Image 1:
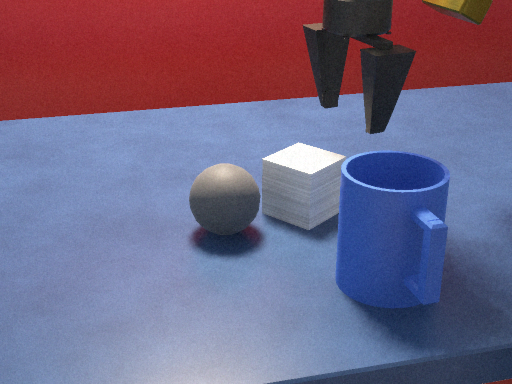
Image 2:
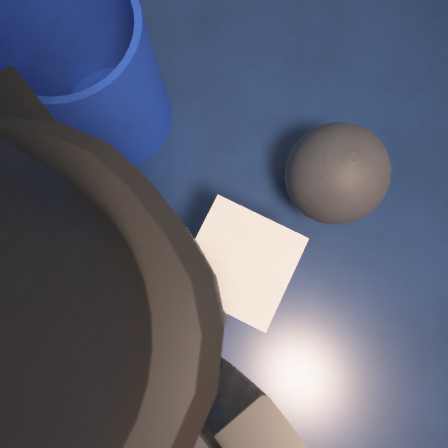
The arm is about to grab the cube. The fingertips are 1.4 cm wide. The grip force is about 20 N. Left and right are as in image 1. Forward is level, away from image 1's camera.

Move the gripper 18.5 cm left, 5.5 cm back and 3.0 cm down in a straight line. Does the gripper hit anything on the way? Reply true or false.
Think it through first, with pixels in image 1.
Path of the gripper's tip: (351, 119) to (128, 176)
Height above the table: 8.5 cm to 5.4 cm
Nothing is in the way.
Answer: false
